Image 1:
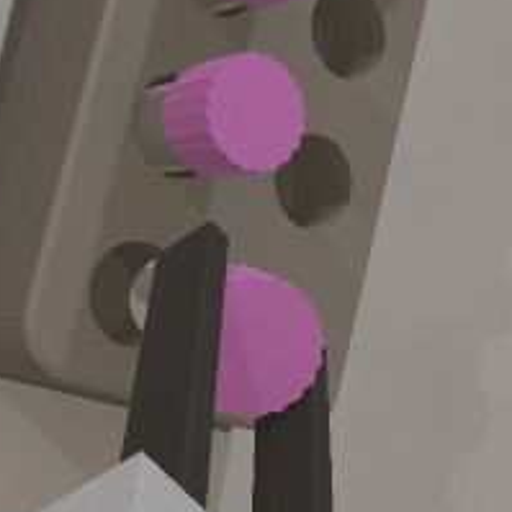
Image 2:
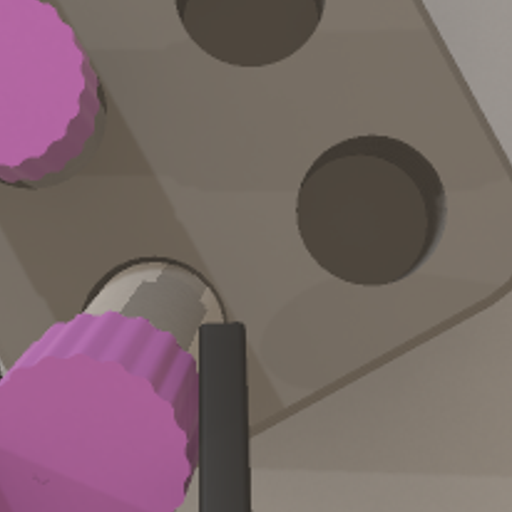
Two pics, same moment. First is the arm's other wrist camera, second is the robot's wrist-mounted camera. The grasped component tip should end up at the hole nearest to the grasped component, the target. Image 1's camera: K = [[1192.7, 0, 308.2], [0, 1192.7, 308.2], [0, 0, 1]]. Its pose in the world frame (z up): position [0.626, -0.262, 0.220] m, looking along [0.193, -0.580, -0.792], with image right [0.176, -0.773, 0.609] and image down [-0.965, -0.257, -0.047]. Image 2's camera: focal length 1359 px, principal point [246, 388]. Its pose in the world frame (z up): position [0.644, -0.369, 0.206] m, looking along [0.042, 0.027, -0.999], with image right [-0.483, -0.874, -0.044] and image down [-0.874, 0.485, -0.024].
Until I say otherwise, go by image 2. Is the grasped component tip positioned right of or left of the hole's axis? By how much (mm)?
right, 1.4 mm
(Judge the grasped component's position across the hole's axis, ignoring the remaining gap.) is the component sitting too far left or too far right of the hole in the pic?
too far right
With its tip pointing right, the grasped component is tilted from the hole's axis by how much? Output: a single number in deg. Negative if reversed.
5
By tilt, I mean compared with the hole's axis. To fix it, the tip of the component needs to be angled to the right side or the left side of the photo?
It needs to be angled to the left side.
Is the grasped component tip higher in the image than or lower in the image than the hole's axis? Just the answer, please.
higher
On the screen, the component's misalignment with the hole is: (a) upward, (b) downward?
(a) upward
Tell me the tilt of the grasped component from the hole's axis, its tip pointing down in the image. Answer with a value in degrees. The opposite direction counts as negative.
-16
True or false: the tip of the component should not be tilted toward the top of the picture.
True
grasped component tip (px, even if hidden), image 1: [173, 298]
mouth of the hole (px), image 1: [137, 294]
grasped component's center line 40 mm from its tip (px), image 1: [249, 342]
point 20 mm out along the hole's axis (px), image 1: [197, 297]
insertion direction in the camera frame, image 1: [-0.59, -0.03, 0.80]
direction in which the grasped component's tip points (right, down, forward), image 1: [-0.36, -0.16, 0.92]
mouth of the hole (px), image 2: [153, 331]
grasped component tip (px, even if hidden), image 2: [159, 324]
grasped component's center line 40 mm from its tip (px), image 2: [88, 445]
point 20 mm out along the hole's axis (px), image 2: [140, 331]
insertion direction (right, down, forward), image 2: [0.01, -0.04, 1.00]
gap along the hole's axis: 9.9 mm
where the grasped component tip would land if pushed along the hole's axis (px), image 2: [164, 324]
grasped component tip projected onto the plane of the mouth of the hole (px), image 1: [145, 296]
